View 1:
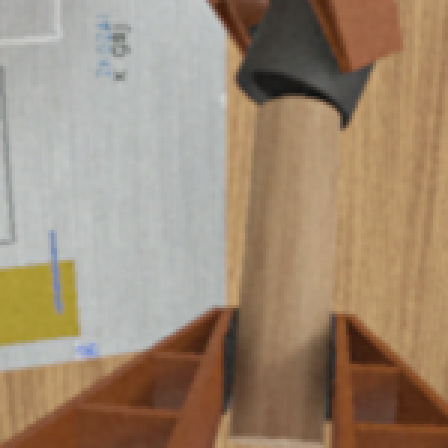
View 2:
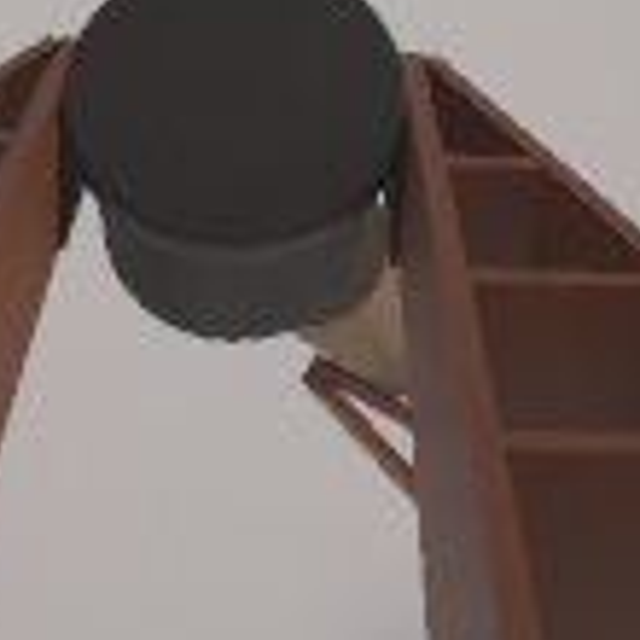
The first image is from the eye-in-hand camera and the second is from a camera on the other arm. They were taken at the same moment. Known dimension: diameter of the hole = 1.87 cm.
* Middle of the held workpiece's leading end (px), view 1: [297, 117]
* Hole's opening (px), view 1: [291, 100]
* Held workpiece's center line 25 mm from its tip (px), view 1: [289, 243]
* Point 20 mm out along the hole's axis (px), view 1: [251, 190]
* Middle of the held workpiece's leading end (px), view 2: [307, 245]
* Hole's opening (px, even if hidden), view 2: [235, 217]
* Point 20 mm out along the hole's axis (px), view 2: [236, 301]
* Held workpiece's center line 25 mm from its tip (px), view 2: [359, 291]
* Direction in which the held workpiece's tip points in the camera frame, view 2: [-0.27, -0.35, -0.90]
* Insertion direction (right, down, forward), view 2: [0.00, -0.55, -0.83]
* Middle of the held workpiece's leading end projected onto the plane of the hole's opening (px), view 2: [310, 222]
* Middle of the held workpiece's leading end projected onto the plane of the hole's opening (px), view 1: [308, 94]
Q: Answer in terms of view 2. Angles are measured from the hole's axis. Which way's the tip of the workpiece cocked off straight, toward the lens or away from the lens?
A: Toward
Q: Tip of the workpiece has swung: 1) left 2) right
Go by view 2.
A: 1
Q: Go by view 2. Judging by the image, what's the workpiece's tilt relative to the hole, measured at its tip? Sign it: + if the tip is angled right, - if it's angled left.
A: -15°
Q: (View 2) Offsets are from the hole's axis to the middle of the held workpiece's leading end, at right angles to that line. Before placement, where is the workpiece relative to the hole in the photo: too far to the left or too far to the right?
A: It's too far to the right.
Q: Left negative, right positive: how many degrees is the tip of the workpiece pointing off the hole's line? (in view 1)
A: -17°
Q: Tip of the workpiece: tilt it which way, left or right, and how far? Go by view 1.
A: 17° to the right
